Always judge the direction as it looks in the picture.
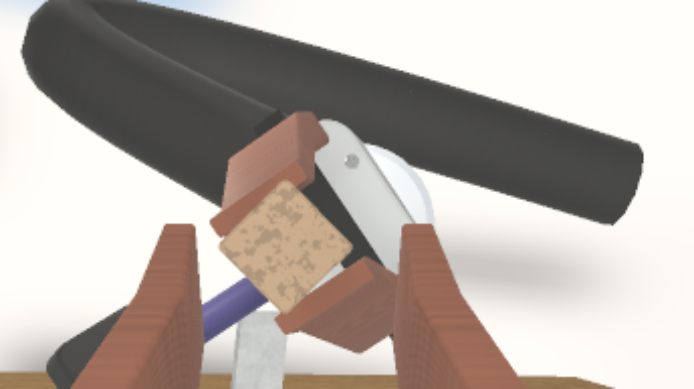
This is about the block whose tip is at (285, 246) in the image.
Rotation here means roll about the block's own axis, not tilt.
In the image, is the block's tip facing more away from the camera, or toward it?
toward

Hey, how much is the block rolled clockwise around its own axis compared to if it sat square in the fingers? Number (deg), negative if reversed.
-11

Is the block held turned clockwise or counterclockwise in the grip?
counterclockwise
